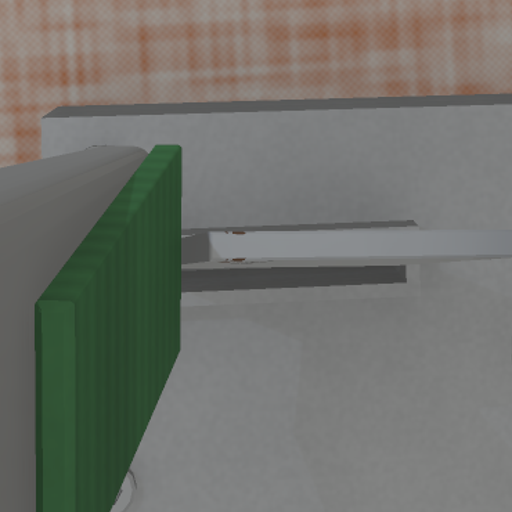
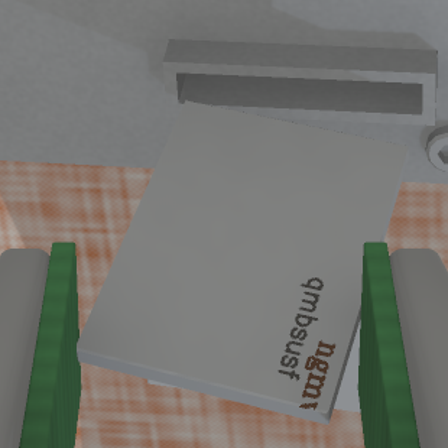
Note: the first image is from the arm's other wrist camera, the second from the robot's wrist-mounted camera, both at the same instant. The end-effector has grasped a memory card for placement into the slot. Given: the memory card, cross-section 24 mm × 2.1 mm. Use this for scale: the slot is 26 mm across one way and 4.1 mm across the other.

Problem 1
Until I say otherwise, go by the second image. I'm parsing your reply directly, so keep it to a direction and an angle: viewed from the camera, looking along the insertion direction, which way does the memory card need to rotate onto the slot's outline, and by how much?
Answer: counterclockwise 2.3°

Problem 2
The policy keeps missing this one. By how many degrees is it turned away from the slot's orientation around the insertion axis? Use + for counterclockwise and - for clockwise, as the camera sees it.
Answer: -2.3°

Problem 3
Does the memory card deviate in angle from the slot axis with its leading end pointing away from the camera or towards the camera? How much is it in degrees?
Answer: 11.2 deg towards

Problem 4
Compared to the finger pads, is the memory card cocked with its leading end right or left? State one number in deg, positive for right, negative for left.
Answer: 17.8

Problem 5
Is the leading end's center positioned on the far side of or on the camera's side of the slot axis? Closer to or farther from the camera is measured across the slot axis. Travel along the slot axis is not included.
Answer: Far side

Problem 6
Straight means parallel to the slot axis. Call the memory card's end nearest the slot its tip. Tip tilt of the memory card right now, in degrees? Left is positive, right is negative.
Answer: -8.8°

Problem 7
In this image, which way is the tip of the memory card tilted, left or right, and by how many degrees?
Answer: Right, 8.8 degrees
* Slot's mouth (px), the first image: [271, 267]
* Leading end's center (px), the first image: [272, 256]
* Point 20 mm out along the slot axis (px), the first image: [283, 305]
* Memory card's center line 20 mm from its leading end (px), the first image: [328, 249]
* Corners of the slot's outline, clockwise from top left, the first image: [133, 251], [405, 240], [406, 282], [134, 294]
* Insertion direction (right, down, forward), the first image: [-0.12, 0.00, 0.99]
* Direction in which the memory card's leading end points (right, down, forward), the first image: [-0.30, 0.17, 0.94]
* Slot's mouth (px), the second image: [298, 93]
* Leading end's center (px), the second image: [295, 128]
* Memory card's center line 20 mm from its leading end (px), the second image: [238, 281]
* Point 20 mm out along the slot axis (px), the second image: [277, 221]
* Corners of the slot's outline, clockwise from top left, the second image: [176, 72], [422, 83], [422, 115], [178, 103]
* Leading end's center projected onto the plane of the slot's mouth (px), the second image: [299, 106]
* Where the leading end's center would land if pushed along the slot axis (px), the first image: [270, 250]

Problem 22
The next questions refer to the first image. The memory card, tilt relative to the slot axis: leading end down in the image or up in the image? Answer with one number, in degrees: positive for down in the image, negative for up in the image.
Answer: 9.8
